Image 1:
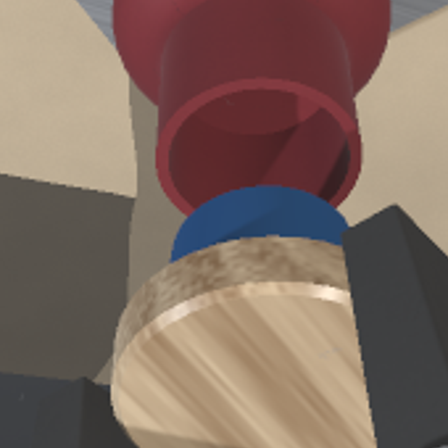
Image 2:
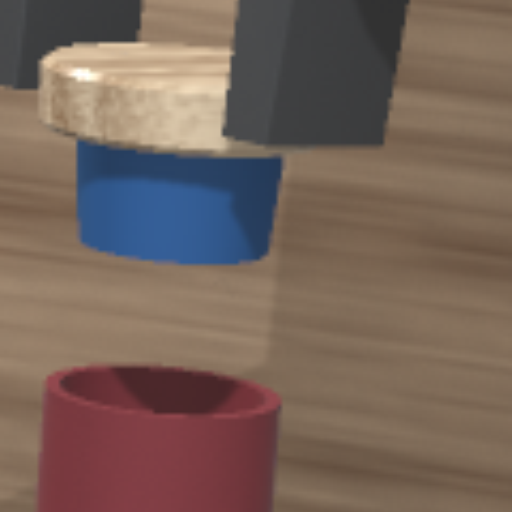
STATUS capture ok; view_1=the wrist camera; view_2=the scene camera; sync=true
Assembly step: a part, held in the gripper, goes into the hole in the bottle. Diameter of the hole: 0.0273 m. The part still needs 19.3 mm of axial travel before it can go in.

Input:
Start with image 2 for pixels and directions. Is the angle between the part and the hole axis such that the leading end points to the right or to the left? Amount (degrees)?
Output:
0°
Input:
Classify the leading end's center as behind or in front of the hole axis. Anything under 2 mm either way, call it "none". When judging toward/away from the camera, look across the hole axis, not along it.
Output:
none
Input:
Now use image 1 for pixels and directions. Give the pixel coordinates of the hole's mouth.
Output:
(259, 161)
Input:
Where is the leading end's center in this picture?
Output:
(264, 254)
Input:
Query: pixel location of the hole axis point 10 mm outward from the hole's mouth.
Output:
(261, 207)
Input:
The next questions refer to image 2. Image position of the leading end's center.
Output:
(173, 245)
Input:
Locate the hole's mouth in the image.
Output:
(162, 390)
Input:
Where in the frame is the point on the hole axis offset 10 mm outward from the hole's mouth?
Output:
(168, 315)
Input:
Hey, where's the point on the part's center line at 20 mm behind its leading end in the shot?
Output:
(184, 94)
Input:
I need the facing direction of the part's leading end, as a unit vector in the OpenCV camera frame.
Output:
[-0.07, 0.99, 0.09]
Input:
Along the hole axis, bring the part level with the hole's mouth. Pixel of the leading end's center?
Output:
(162, 390)
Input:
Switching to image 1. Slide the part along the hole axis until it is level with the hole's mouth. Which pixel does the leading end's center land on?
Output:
(259, 161)
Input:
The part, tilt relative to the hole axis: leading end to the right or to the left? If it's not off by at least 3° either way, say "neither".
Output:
neither
